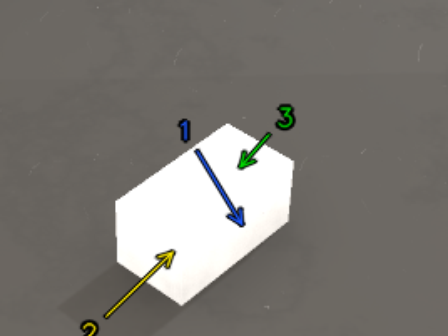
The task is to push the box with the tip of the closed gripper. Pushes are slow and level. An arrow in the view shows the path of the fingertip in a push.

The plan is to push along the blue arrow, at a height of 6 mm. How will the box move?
It slides, and turns clockwise by about 40° (seen from above).
